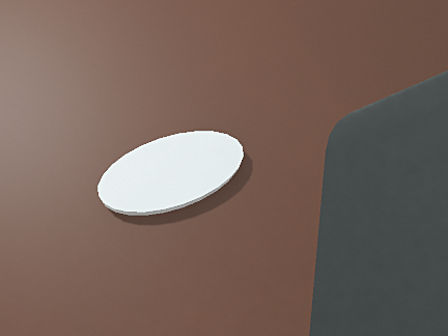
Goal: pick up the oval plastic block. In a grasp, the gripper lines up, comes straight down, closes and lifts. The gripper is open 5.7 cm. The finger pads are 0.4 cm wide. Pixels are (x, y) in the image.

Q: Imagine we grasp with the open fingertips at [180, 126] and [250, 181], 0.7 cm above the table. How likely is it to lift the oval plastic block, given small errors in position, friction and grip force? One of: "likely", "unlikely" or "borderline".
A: borderline
